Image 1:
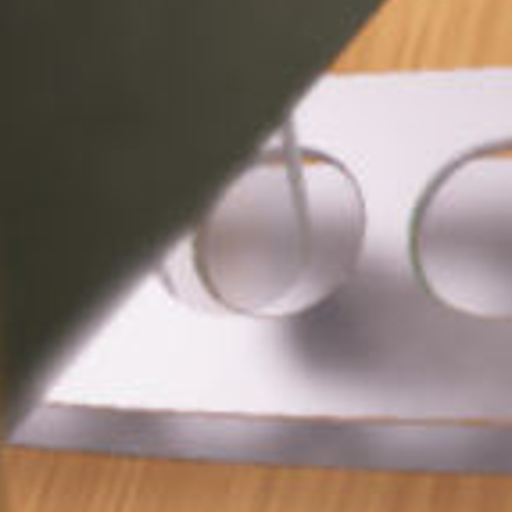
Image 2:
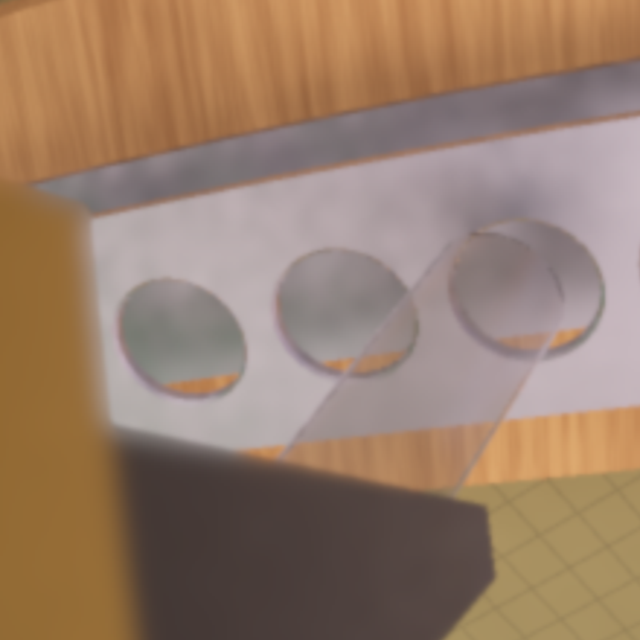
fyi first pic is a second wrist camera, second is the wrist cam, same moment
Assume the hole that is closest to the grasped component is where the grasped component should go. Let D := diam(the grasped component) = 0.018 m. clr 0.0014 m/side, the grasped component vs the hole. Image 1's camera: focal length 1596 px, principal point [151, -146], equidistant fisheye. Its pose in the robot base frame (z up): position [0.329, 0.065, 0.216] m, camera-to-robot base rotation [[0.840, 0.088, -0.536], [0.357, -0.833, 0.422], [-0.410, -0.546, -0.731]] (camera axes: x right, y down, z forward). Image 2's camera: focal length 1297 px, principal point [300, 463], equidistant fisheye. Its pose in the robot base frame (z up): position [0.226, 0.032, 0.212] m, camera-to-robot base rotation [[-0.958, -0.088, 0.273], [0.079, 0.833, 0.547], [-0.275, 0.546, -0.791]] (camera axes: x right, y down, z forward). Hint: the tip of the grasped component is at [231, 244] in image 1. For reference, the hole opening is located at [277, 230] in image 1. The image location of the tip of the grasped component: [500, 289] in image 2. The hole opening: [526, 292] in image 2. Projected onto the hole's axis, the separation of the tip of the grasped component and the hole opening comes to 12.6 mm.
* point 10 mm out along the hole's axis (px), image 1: [246, 198]
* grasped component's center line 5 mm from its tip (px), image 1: [226, 225]
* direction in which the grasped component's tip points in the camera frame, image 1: [0.15, 0.62, 0.77]
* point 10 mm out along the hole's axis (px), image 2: [516, 325]
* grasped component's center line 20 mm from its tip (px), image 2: [437, 380]
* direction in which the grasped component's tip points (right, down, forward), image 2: [0.48, -0.62, 0.62]
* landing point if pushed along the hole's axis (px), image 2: [513, 249]
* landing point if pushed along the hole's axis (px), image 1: [271, 282]
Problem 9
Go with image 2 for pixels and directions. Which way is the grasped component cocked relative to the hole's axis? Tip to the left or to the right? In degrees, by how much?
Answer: 11 deg right
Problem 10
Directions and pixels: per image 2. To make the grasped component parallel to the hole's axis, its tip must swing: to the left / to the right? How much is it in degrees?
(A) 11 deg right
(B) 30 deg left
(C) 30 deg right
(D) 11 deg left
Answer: D
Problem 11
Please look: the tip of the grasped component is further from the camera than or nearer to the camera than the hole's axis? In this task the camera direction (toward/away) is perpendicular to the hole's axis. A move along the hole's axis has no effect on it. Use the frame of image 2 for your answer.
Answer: nearer
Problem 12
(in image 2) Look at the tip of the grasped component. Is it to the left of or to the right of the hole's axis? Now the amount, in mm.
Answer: 3.3 mm left
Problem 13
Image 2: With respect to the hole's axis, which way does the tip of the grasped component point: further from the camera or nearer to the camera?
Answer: nearer
